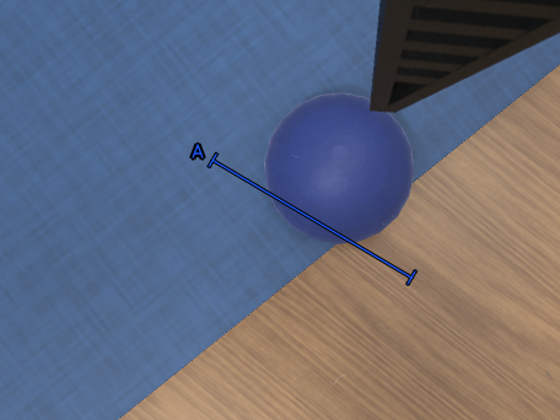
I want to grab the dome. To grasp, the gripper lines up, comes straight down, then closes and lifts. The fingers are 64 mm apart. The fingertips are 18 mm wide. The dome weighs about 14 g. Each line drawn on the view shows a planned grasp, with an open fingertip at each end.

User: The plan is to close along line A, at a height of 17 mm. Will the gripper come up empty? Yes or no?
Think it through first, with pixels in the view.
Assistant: Open fingertips: (212, 160) and (411, 277)
Way in: clear.
The fingers overlap it by 3 mm from their tips.
They meet a corner or a slope.
That's too steep for friction to hold.
Answer: Yes
